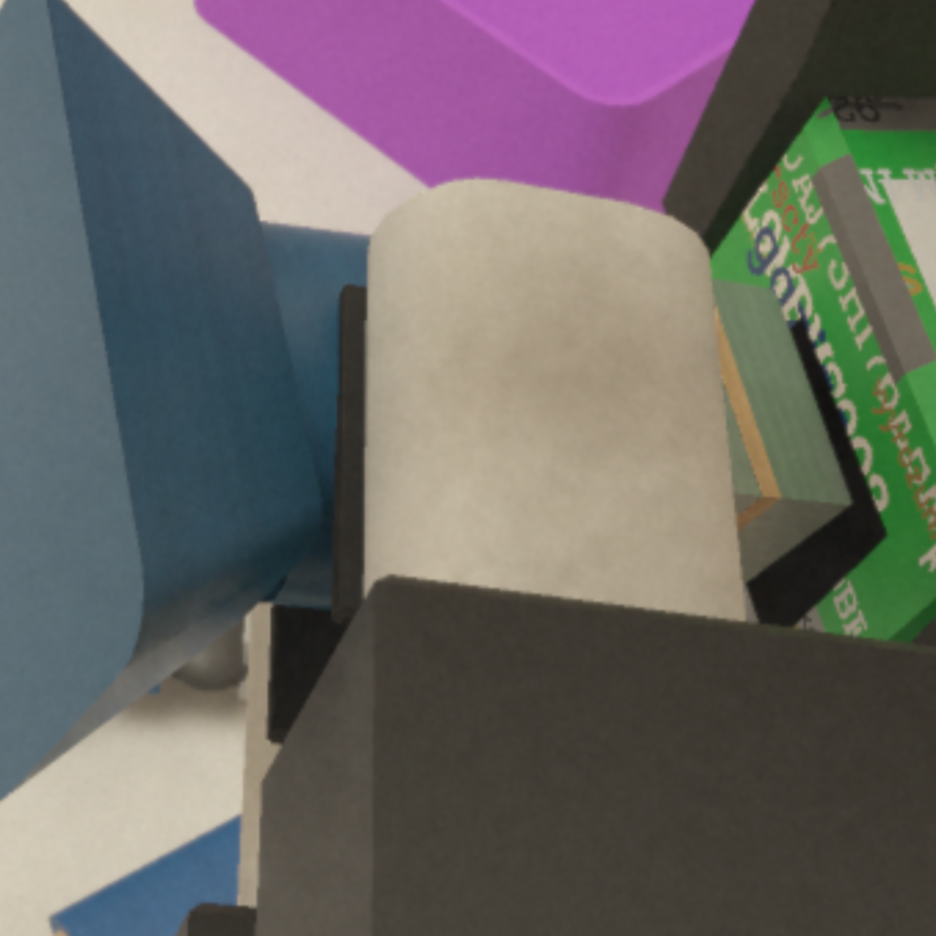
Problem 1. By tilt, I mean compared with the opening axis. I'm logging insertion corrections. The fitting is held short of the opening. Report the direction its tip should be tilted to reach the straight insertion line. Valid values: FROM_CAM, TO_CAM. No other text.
TO_CAM

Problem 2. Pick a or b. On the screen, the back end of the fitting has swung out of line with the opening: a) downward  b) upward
b

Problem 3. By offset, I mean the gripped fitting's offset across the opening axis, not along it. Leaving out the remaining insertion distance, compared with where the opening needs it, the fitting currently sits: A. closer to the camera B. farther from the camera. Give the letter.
B

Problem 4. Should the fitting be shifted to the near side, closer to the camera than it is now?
Yes

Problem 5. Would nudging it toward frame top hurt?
Yes

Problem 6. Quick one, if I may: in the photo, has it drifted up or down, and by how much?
Up, 2 mm

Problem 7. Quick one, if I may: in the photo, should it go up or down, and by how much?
Down, 2 mm
